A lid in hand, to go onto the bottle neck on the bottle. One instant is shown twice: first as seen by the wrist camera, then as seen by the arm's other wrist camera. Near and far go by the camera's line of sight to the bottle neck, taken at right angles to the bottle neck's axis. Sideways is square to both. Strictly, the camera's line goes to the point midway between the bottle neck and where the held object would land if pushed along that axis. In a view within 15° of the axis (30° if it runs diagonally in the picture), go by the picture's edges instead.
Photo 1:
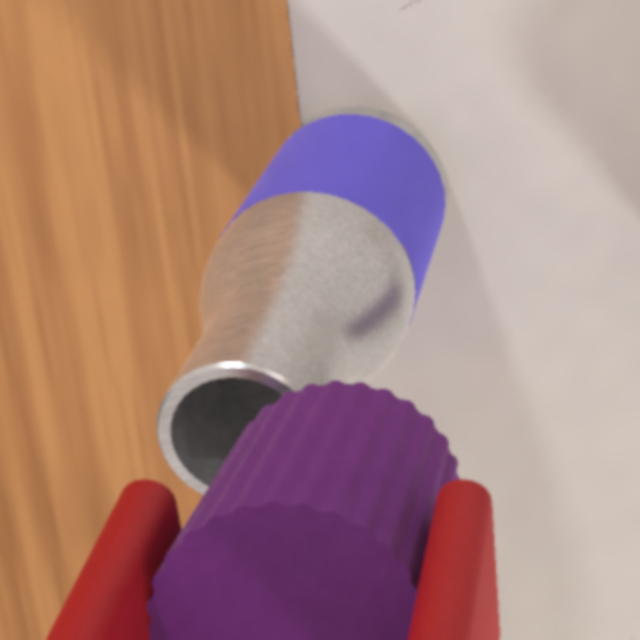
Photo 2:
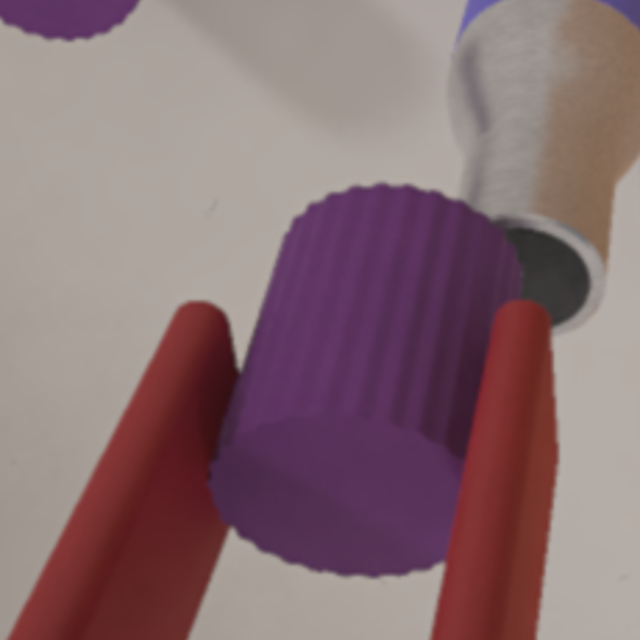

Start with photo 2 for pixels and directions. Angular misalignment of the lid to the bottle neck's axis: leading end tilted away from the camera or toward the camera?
toward
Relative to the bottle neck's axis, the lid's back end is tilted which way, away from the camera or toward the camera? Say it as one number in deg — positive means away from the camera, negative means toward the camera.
6.3
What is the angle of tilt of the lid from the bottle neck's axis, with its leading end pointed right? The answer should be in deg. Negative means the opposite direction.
-1.3
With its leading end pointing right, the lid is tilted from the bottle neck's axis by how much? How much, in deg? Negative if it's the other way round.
-1.3
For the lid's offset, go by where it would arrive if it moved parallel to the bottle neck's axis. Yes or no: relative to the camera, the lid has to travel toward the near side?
No
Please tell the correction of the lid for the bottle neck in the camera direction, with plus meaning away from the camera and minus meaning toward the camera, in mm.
+1.3 mm
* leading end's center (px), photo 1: [346, 488]
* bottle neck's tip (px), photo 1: [239, 437]
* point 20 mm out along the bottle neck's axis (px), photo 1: [185, 547]
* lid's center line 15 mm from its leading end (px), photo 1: [317, 558]
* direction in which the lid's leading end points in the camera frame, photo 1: [-0.01, -0.28, 0.96]
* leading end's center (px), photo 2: [402, 269]
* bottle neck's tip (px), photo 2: [522, 281]
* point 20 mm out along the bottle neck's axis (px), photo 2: [499, 422]
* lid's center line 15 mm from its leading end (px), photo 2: [375, 387]
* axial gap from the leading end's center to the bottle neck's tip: 3.2 mm
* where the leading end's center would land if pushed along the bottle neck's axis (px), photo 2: [407, 249]
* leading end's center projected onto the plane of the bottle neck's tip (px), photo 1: [351, 472]
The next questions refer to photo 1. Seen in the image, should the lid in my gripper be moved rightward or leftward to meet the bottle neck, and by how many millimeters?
Leftward, 12.4 mm
